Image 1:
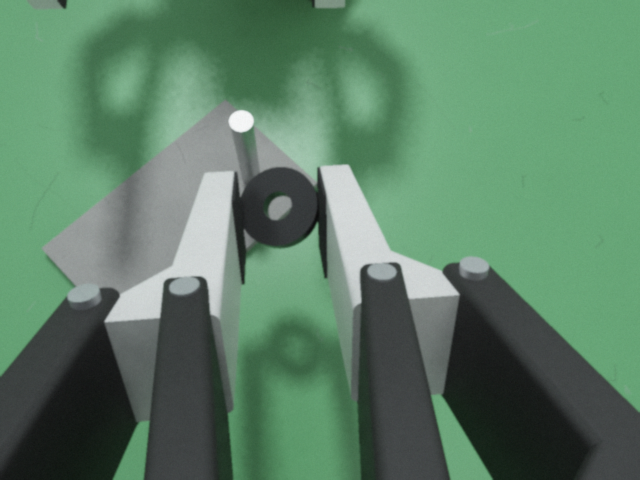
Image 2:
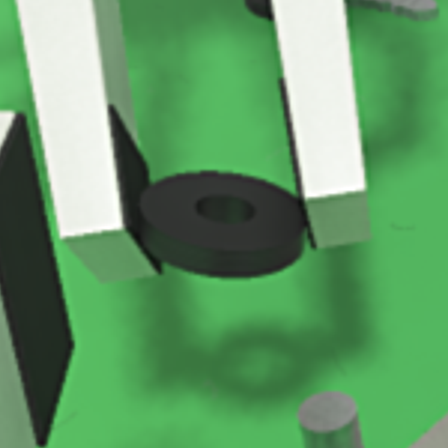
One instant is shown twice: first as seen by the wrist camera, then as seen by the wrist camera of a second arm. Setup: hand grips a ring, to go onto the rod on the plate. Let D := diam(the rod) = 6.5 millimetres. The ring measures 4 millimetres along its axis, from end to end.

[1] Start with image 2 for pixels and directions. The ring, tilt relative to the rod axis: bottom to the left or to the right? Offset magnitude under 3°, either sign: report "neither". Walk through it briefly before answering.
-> Bottom at x=222, y=237
10 mm back along its center line: x=229, y=164
If it were straight, that would be at x=206, y=169
The difference has a component of 23.9 px to the right
At about 8.59 px/mm, that's 23.9 / 8.59 = 2.8 mm
Its rear end leans asin(2.8 / 10) = 16° that way, so its bottom points to the left
Final answer: Left
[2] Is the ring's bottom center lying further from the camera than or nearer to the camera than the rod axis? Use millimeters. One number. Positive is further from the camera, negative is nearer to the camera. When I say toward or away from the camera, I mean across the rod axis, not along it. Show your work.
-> Image 2: bottom at x=222, y=237, rod at x=327, y=411
Image 1: bottom at x=282, y=209, rod at x=241, y=121
Let g be the gap along the axis, d the offset away from image 2's camera, and s the offset to the right in image 2
s ≈ -7.4 mm
In image 2 it looks 23.3 mm out along the axis: 0.75 g + 0.66 d + 0.02 s = 23.3
In image 1 it looks -23.1 mm out along the axis: 0.53 g - 0.85 d + 0.04 s = -23.1
Solving: g = 4.9 mm, d = 29.9 mm
Final answer: 29.9
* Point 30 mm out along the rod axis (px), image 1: x=228, y=48
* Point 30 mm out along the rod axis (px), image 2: x=281, y=183
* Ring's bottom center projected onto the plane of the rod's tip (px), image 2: x=229, y=268
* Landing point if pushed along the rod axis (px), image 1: x=282, y=216
